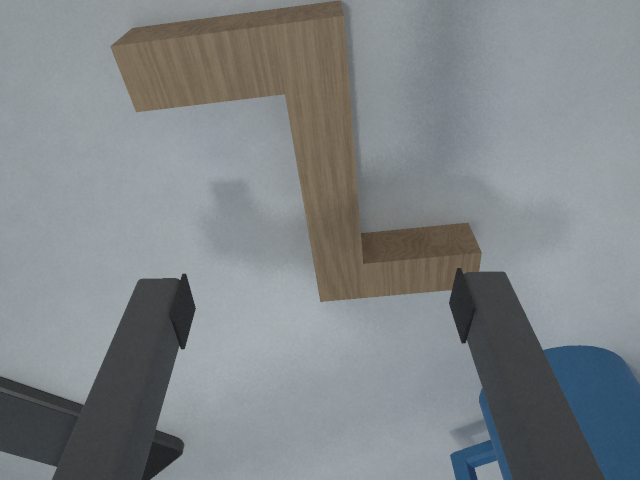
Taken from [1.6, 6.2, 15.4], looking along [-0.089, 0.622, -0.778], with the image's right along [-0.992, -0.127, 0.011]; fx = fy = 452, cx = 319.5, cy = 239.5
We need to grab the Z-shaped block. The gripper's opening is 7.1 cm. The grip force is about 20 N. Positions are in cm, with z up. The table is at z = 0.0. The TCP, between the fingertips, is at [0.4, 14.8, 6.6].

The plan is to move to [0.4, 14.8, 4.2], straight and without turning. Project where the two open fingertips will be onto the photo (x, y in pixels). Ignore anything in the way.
[207, 235] and [433, 230]

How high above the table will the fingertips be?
4.2 cm

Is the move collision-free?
Yes

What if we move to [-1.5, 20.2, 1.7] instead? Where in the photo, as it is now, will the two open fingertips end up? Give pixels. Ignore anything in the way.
[264, 299] and [428, 296]

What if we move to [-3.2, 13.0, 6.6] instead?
[330, 250] and [611, 244]

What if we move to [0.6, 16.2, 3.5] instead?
[204, 253] and [411, 249]
